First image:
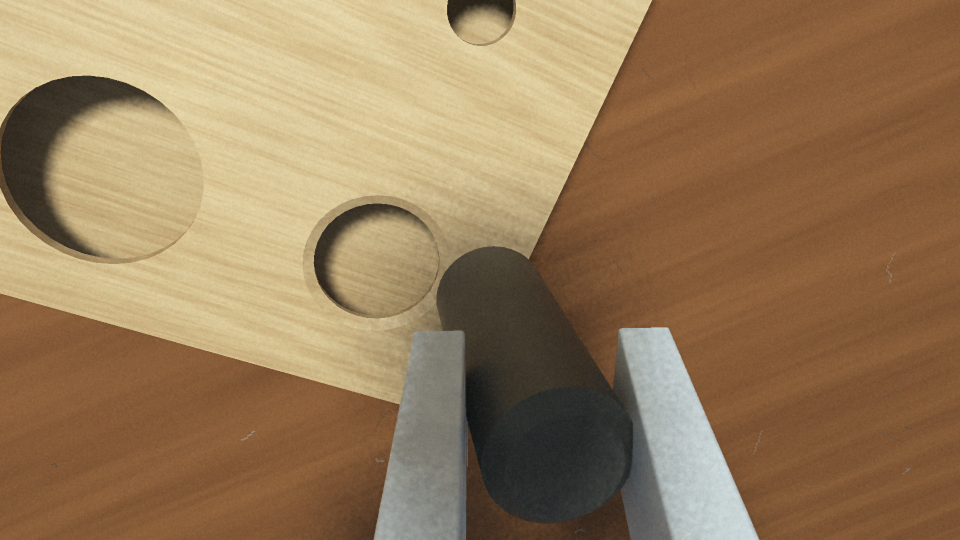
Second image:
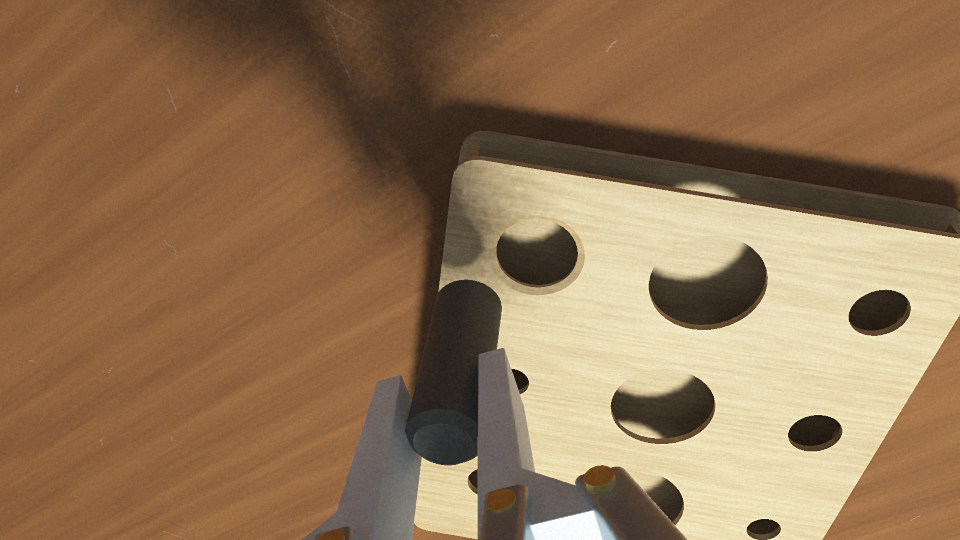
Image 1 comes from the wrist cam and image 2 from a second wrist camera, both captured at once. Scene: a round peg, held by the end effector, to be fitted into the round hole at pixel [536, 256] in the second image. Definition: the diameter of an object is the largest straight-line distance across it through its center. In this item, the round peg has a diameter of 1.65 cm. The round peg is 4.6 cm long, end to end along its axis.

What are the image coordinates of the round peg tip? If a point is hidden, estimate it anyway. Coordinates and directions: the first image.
(488, 292)
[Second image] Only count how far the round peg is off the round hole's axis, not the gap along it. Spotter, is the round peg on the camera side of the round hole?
No
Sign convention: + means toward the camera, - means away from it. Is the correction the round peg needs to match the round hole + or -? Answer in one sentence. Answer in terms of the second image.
The correction is +.
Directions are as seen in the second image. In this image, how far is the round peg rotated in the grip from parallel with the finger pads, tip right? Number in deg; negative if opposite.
9
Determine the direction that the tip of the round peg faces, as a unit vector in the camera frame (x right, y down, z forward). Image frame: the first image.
[-0.16, -0.36, 0.92]
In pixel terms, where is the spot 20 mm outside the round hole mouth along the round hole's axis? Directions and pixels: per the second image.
(532, 302)
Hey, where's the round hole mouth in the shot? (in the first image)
(377, 265)
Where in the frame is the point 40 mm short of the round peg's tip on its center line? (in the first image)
(550, 435)
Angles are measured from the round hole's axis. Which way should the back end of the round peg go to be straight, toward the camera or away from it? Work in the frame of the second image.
Toward the camera, by 2°.
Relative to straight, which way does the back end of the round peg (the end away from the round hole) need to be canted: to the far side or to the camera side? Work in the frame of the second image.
Camera side
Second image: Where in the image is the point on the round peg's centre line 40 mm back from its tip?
(447, 422)
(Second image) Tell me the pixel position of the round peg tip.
(469, 301)
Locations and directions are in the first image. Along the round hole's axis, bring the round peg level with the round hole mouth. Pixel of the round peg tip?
(474, 256)
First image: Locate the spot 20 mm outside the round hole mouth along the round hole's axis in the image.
(381, 319)
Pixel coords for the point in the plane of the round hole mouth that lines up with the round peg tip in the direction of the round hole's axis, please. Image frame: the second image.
(475, 269)
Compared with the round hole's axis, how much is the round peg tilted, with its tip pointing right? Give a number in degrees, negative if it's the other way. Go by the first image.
-1
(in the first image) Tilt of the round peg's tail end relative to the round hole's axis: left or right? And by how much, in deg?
right, 1 degree
